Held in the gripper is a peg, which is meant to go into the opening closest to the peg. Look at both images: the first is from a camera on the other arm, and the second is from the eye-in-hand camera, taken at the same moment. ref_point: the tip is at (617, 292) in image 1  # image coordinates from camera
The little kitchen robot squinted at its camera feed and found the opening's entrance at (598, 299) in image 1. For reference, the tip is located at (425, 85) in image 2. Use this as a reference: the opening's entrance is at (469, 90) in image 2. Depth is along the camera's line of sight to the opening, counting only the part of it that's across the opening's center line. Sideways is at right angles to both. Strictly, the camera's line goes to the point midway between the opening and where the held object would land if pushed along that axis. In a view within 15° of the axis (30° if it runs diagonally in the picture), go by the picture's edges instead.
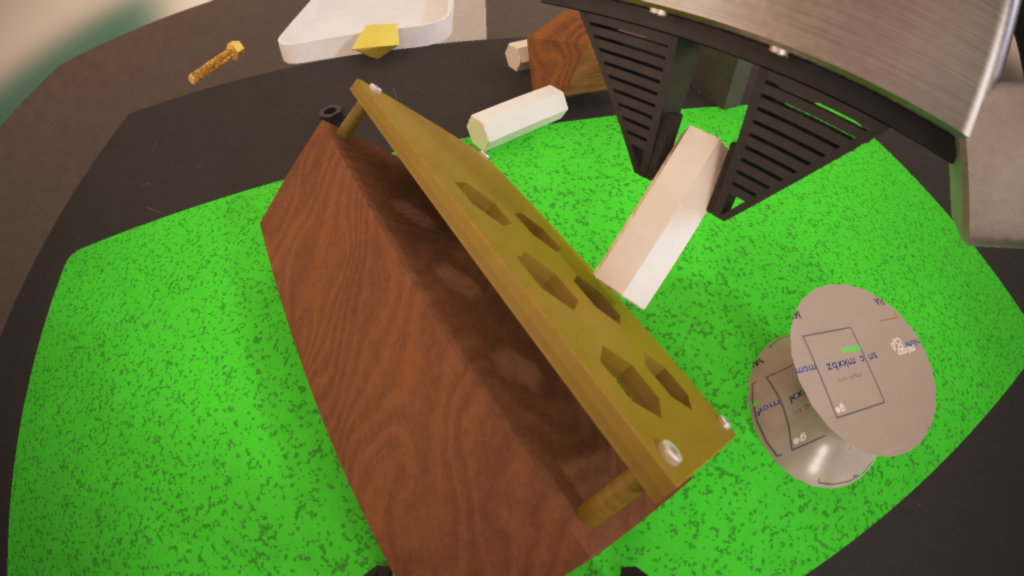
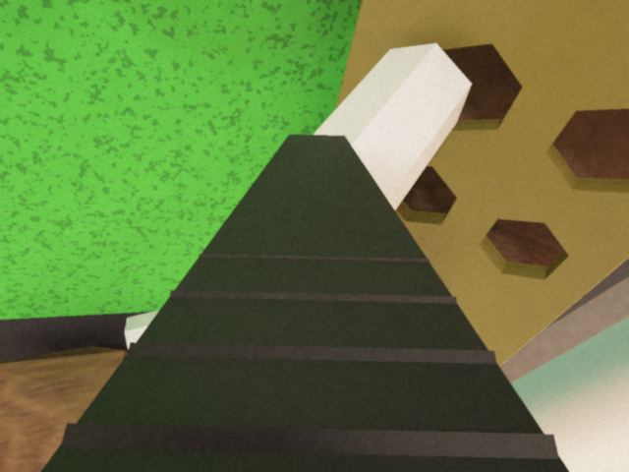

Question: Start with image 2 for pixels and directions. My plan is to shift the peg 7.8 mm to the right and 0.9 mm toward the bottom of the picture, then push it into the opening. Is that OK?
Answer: Not yet. Tilt the peg's tail end 4.1° to the right and 11.6° toward the top of the picture, pivoting on its tip. Turn it 2.7° clockwise, as seen from its tail end. Then make that move, and guide it straight in.
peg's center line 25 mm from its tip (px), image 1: (663, 220)
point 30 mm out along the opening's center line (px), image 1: (672, 220)
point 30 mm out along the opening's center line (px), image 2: (412, 169)
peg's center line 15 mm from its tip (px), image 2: (388, 131)
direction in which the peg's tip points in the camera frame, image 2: [0.56, -0.71, 0.42]
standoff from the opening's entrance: 4.0 mm
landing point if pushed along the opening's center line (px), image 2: (432, 77)
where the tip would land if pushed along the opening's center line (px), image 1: (607, 302)

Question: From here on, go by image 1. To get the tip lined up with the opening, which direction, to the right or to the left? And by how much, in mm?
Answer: 2.6 mm left

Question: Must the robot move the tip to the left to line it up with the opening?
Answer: yes
